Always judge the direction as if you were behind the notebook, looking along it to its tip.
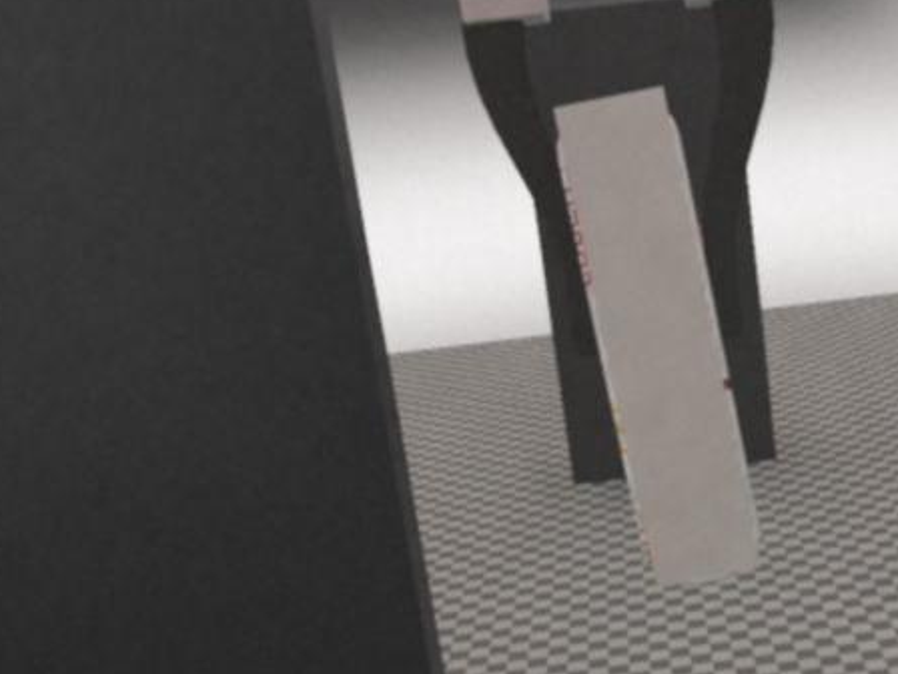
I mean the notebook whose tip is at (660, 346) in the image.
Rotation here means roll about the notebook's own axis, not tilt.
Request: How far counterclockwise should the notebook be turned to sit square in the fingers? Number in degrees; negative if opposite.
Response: 5
